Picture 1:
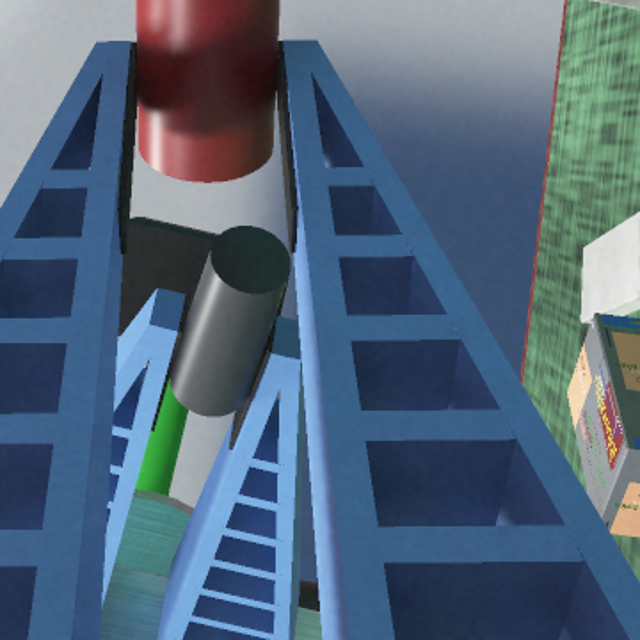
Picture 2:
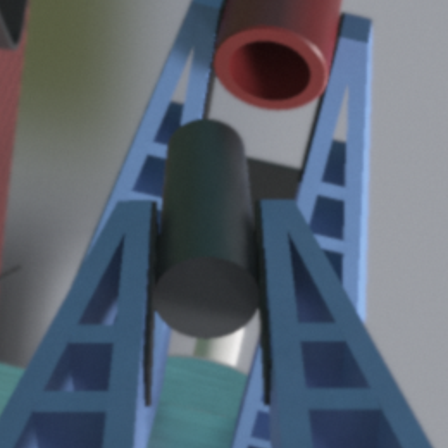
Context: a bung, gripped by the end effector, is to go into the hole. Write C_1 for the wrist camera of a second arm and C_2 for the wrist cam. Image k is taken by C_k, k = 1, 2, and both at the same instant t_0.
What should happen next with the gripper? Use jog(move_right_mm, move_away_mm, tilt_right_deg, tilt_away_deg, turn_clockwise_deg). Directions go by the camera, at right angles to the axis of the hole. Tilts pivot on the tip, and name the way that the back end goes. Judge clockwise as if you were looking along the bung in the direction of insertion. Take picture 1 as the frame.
jog(-6.5, 1.2, 9, -18, 0)
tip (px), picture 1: [250, 259]
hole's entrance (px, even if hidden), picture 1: [205, 147]
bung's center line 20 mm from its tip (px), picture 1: [225, 334]
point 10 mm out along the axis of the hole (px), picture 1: [204, 210]
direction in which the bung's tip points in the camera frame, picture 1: [0.17, -0.66, -0.73]
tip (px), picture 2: [205, 152]
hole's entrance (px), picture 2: [269, 71]
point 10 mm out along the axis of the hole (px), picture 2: [258, 119]
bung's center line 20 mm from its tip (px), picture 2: [206, 234]
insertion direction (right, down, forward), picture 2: [0.17, -0.82, 0.55]
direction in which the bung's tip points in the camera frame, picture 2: [-0.03, -0.63, 0.78]
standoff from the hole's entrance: 17.1 mm
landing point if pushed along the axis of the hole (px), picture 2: [227, 68]
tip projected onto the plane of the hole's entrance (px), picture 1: [254, 153]
